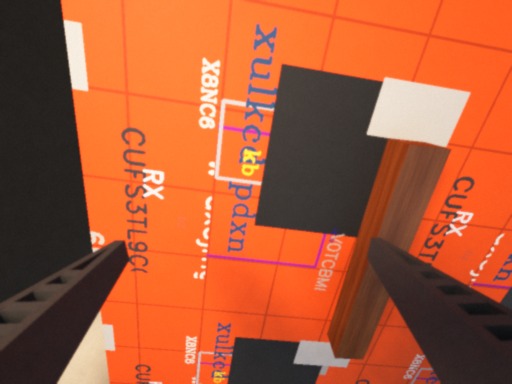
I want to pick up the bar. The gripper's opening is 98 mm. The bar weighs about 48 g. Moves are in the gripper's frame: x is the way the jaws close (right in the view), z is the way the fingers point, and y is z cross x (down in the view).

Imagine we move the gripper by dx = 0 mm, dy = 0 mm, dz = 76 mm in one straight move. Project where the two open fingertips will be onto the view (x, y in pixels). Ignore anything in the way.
(179, 184) and (318, 183)

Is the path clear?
No

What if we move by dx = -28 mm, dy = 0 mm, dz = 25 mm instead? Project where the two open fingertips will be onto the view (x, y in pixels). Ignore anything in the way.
(93, 220) and (290, 218)
